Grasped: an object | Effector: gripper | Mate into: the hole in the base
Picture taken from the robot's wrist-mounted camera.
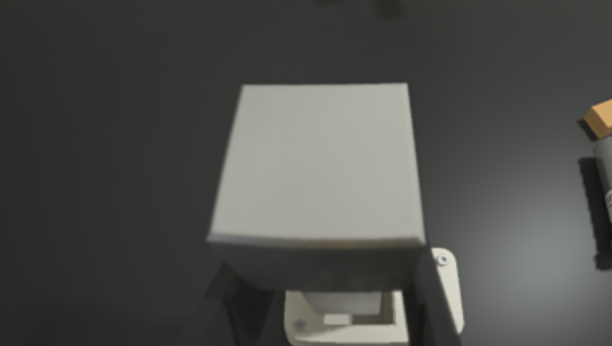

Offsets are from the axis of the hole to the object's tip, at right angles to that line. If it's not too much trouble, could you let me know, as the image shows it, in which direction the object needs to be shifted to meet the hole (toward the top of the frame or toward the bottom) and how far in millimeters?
Toward the bottom of the frame, 1.2 mm
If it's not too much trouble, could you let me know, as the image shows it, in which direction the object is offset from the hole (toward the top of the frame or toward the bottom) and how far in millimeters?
Toward the top of the frame, 1.2 mm
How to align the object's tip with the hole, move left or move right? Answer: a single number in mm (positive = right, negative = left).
4.9
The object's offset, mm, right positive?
-4.9 mm
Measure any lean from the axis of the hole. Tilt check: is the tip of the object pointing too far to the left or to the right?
right
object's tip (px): (347, 294)
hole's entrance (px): (359, 301)
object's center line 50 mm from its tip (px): (337, 250)
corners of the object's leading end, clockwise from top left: (317, 274), (377, 274), (379, 314), (315, 314)
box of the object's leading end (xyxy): [315, 274, 379, 314]
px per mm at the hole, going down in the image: 2.5
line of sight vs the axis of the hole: 14°
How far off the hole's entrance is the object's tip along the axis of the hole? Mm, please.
Hard to tell from nearly end-on: probably 0 to 12 mm. A side view would help.
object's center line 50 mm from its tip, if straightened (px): (368, 250)
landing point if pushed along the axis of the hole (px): (345, 297)
